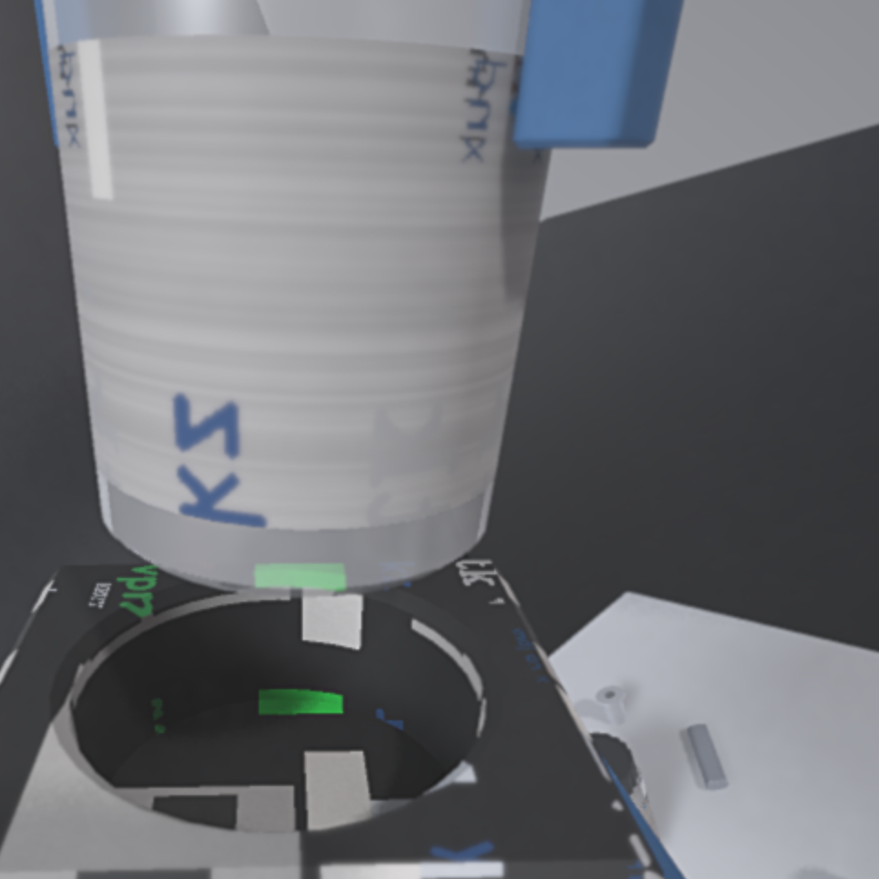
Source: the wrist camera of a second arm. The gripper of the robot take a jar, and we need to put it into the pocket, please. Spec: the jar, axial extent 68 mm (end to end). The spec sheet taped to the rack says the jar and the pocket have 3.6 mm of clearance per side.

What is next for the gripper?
Move the jar 6.8 mm closer to the camera. Then push it straight in.
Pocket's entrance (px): [277, 669]
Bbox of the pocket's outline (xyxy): [67, 575, 485, 817]
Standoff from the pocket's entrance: 19.1 mm
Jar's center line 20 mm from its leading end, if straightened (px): [294, 347]
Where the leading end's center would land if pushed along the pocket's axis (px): [295, 642]
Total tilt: 2°
